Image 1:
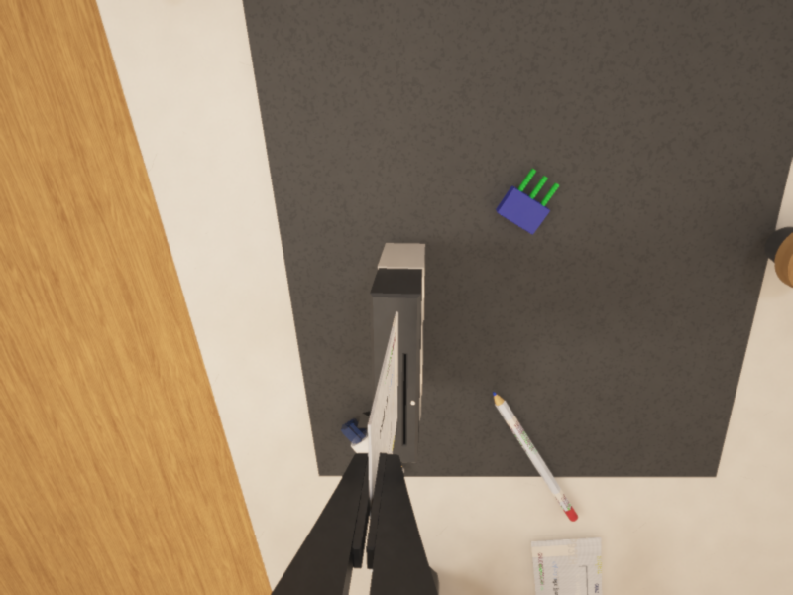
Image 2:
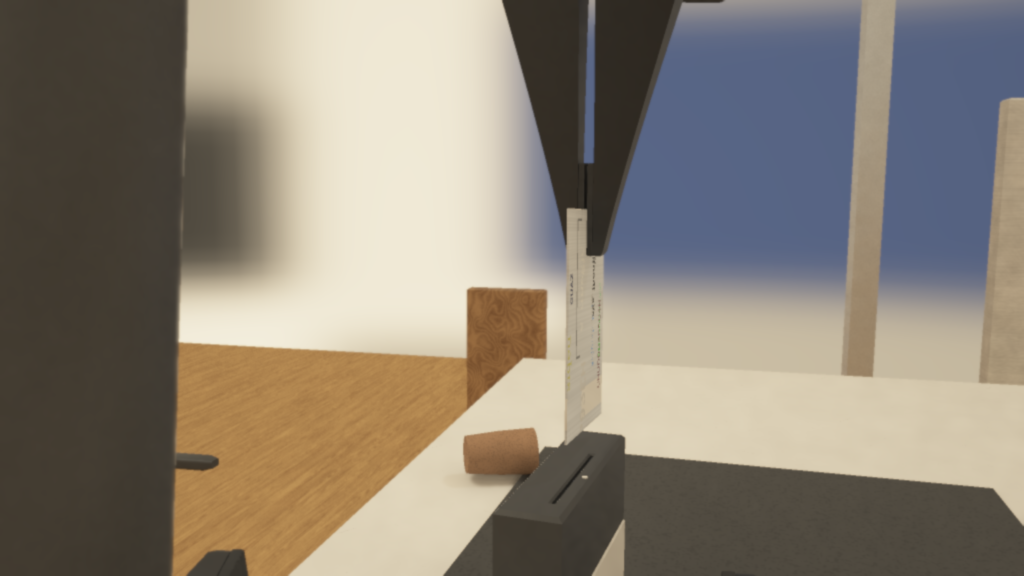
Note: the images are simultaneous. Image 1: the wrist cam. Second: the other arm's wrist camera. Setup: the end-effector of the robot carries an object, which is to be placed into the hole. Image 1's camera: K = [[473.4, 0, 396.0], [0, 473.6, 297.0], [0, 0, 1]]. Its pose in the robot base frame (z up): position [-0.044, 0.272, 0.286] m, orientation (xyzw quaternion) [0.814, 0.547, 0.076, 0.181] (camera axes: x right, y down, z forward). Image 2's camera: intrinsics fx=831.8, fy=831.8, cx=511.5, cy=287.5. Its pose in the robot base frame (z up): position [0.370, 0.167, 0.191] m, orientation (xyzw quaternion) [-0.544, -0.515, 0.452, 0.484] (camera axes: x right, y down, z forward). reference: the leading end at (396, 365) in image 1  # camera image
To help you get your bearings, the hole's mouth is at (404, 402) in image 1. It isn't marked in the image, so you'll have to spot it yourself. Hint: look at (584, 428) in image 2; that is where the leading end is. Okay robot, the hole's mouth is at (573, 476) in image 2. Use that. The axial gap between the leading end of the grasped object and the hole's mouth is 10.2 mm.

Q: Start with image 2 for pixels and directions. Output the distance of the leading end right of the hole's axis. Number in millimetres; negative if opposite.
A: 4

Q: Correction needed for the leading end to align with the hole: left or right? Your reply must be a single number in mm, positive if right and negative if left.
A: -4

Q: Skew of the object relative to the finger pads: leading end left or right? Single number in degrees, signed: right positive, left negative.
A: 1

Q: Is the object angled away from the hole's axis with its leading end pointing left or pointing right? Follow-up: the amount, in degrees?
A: 0°

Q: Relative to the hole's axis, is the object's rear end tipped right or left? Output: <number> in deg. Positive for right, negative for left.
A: 0

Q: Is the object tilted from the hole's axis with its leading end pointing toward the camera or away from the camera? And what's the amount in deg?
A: 3° toward

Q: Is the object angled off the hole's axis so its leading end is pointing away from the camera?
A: No

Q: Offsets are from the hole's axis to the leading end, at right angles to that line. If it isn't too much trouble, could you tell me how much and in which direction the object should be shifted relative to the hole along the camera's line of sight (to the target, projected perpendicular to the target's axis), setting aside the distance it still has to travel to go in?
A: 27 mm toward the camera

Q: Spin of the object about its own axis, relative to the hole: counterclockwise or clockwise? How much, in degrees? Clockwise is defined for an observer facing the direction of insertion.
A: 0°
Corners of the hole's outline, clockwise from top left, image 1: (403, 356), (406, 356), (405, 444), (403, 444)
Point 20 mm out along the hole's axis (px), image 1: (402, 427)
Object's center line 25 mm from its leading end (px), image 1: (391, 394)
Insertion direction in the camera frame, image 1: [0.07, -0.38, 0.92]
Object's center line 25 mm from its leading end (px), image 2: (585, 365)
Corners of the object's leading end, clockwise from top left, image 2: (565, 444), (598, 414), (600, 414), (567, 444)
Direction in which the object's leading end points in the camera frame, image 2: [-0.01, 1.00, 0.07]
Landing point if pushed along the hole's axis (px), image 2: (583, 453)
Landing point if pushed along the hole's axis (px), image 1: (398, 355)
